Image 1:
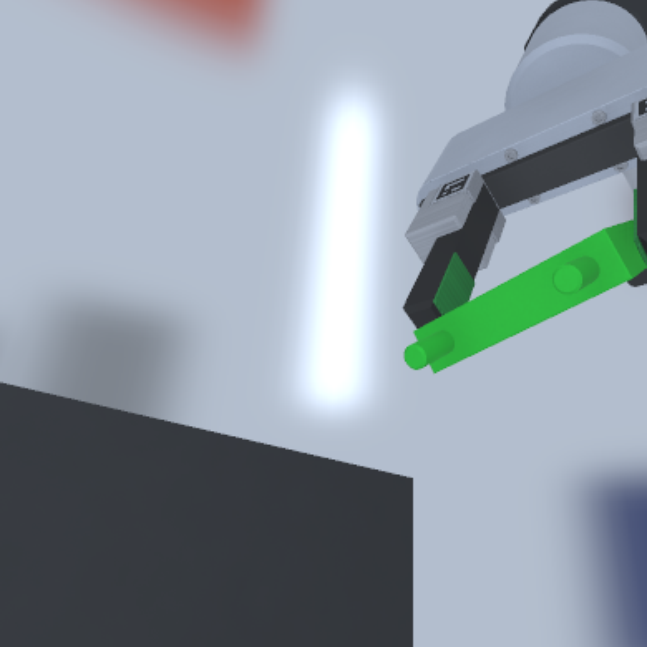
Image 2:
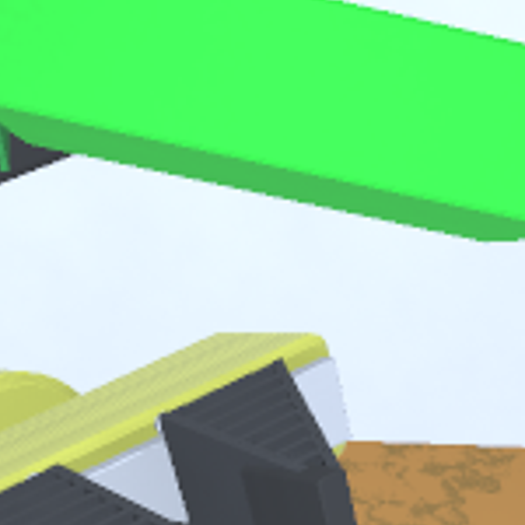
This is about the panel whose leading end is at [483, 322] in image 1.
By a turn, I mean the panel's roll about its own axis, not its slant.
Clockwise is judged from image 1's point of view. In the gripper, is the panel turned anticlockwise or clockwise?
anticlockwise
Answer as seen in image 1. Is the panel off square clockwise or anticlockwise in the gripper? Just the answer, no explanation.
anticlockwise
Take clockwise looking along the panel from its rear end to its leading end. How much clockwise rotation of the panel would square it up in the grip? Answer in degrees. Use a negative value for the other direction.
-10.4
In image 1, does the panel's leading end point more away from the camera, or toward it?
toward
